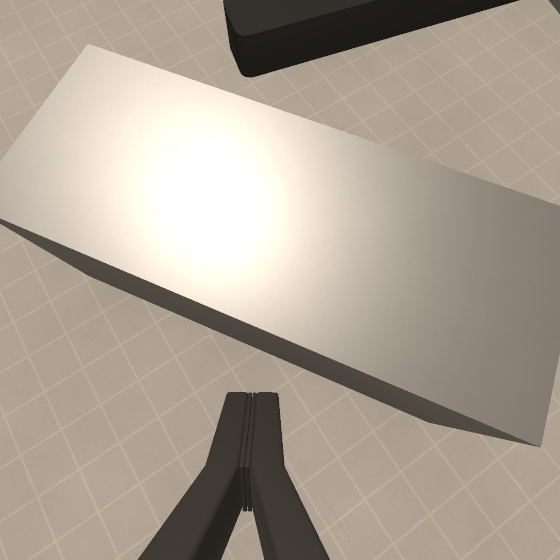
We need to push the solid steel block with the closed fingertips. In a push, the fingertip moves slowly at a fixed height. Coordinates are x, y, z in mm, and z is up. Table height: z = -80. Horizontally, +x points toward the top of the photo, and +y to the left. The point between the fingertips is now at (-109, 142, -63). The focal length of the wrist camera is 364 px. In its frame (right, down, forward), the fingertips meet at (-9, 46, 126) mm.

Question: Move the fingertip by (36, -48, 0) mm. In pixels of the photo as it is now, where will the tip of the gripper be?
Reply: (383, 309)

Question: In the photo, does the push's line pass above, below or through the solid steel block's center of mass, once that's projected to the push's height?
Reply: Below it

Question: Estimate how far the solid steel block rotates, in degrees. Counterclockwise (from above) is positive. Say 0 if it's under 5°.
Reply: 25

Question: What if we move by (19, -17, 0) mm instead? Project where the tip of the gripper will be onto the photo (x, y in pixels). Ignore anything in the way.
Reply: (301, 358)

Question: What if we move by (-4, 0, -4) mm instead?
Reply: (253, 424)

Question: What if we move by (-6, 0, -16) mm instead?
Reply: (256, 426)

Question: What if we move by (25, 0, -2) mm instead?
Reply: (255, 340)
